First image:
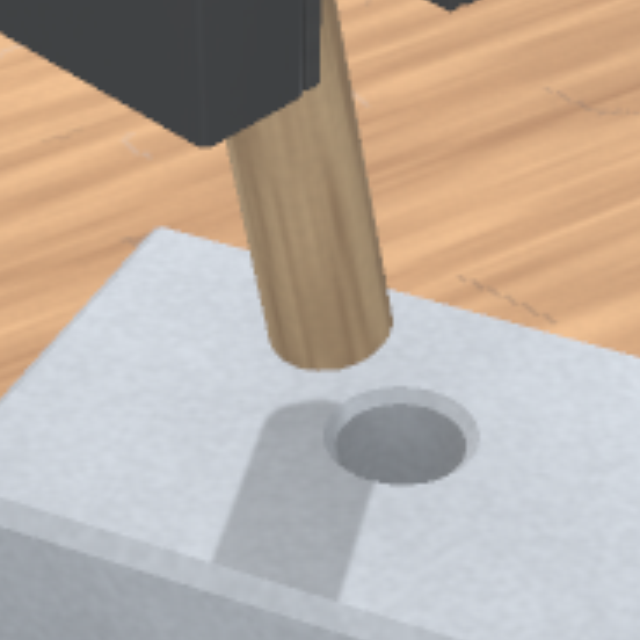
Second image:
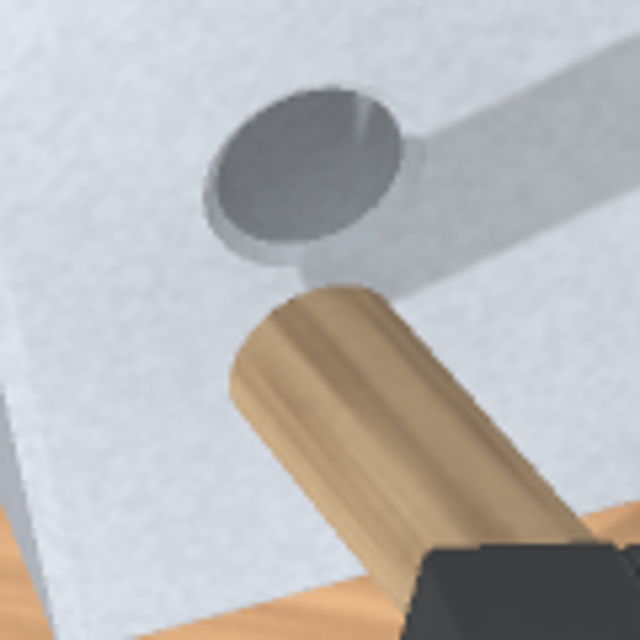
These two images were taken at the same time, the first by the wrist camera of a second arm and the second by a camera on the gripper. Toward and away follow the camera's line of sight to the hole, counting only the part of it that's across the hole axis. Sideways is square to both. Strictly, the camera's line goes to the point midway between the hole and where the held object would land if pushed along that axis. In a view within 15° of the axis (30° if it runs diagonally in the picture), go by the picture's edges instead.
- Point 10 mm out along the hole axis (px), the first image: [404, 297]
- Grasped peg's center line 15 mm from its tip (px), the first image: [294, 146]
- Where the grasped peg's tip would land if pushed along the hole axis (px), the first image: [332, 388]
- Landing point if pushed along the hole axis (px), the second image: [275, 294]
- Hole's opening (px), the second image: [314, 176]
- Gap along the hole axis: 3.8 mm
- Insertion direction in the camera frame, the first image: [-0.03, 0.81, 0.58]
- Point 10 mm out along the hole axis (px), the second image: [388, 309]

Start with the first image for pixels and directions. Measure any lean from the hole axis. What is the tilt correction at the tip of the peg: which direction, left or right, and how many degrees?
Left, 8°
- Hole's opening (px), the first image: [401, 434]

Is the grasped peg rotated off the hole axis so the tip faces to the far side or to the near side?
Far side

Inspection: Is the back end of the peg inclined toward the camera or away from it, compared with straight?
The back end is inclined 7° toward the camera.
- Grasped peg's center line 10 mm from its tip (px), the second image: [419, 483]
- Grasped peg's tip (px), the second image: [301, 344]
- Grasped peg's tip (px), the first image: [332, 338]

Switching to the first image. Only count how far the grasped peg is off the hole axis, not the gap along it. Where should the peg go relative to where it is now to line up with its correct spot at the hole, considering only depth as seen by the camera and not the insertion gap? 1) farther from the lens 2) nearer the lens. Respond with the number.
2
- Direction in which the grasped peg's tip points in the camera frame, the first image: [0.11, 0.73, 0.68]

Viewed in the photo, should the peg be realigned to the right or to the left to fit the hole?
Right

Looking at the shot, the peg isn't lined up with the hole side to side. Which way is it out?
Left

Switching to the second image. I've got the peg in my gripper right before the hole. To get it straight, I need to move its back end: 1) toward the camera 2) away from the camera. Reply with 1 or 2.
1

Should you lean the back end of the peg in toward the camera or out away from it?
toward

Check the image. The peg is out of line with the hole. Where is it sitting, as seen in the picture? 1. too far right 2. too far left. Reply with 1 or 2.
2

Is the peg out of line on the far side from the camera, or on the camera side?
On the far side from the camera, 4.8 mm.

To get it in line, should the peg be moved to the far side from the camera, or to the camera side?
To the camera side, 4.8 mm.
